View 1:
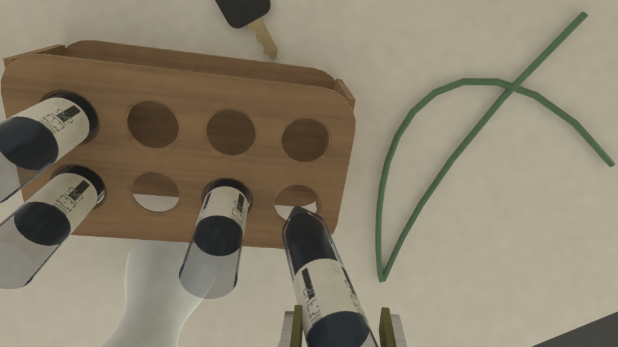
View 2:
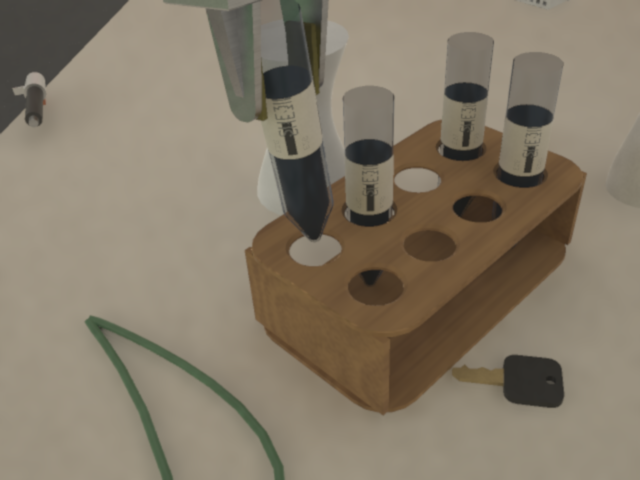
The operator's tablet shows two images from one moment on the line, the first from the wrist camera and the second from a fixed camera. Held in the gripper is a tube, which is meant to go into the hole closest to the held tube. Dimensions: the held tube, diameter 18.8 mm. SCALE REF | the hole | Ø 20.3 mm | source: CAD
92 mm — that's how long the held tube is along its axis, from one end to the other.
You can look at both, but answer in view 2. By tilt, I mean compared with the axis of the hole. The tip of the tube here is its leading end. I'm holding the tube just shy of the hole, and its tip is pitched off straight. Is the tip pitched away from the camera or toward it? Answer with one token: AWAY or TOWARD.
AWAY
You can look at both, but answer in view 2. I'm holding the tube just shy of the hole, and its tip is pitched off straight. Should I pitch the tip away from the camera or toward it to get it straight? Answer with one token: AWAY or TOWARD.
TOWARD
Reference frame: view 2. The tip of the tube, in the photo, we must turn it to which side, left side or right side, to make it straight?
left
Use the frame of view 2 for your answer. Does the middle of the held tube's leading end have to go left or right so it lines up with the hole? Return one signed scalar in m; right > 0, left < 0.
-0.0001
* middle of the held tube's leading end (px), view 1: [297, 210]
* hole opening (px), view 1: [296, 205]
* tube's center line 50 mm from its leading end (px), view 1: [323, 288]
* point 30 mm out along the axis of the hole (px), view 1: [299, 245]
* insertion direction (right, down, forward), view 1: [-0.07, -0.44, 0.90]
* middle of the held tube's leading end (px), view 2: [314, 238]
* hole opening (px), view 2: [315, 246]
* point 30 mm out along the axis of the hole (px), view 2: [310, 182]
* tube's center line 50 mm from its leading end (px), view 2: [292, 131]
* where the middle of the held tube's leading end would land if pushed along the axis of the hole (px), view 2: [315, 246]
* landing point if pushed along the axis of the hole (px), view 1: [296, 205]
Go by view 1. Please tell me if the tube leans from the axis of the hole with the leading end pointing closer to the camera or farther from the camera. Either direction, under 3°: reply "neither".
neither
